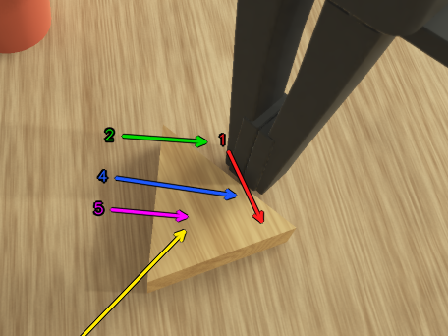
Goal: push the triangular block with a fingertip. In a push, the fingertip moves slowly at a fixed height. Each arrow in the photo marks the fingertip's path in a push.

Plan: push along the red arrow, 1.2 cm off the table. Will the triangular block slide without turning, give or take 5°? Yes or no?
No
